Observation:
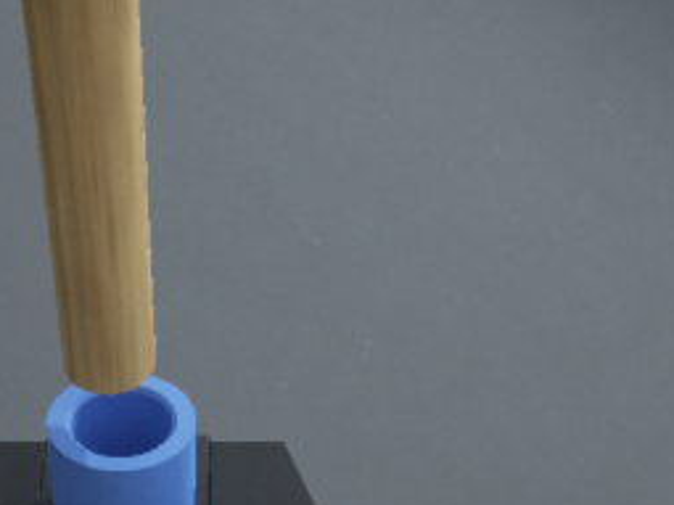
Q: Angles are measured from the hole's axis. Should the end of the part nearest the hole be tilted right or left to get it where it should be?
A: left
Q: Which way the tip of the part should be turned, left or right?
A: It should be turned to the left.
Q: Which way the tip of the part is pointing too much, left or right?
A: It points too much to the right.
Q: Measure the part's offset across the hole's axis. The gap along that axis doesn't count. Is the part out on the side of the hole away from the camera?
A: Yes
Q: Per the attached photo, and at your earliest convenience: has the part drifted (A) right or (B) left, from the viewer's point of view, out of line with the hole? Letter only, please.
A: B
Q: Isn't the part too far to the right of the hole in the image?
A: No
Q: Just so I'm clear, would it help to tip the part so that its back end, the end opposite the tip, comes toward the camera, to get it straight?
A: No
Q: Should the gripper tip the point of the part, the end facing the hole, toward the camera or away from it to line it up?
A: Toward the camera
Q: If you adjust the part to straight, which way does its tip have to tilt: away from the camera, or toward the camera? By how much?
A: Toward the camera, 3 degrees
